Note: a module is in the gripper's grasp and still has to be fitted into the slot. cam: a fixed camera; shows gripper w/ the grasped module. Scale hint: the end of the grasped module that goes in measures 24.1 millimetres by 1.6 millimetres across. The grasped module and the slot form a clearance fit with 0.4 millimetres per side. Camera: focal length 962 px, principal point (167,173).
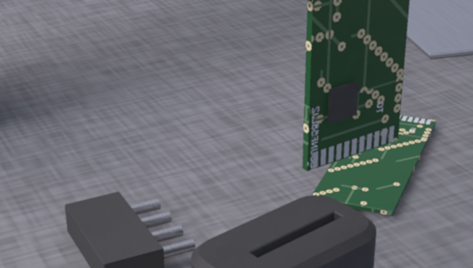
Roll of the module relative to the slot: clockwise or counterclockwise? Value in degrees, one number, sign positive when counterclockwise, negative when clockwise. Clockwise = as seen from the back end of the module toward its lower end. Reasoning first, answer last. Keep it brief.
Across its lower end, its midline runs from (304,170) to (395,139)
Matched to the slot, that would run from (309,173) to (390,137)
So it's rolled about 7° clockwise
Final answer: -7

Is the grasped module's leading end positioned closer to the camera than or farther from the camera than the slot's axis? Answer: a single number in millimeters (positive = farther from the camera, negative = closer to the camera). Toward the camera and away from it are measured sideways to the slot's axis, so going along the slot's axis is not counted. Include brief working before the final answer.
Lower end at (351,154), slot at (297,233)
Gap along the axis ≈ 17.8 mm
Pushed straight in, it lands at (346,227)
Its miss has a component of 8.4 px farther from the camera
Scale that way ≈ 2.48 px/mm
Offset = 8.4 / 2.48 = 3.4 mm
Final answer: 3.4

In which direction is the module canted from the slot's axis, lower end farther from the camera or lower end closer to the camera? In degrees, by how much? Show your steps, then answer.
Lower end at (351,154)
30 mm back along its center line: (359,16)
If it were straight, that would be at (359,16)
The difference has a component of 0.0 px farther from the camera
At about 1.77 px/mm, that's 0.0 / 1.77 = 0.0 mm
Its back end leans asin(0.0 / 30) = 0° that way
Final answer: 0°

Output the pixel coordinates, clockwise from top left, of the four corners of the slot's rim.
(249,251), (334,211), (342,215), (257,256)

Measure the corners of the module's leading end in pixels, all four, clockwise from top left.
(302,168), (392,138), (398,140), (307,172)

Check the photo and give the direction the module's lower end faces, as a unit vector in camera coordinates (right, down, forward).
[0.04, 0.88, 0.48]
